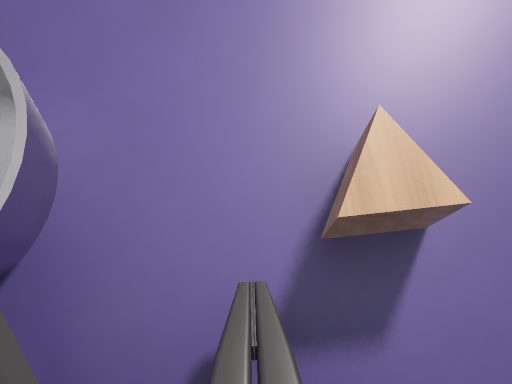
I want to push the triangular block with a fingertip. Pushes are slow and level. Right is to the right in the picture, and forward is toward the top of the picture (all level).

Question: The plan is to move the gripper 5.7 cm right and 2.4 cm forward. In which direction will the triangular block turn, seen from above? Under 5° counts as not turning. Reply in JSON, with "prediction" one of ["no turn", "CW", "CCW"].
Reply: {"prediction": "CCW"}

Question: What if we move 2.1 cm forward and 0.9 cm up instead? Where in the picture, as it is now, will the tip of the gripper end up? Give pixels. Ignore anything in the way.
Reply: (252, 217)

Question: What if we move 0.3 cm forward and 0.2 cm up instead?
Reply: (252, 277)
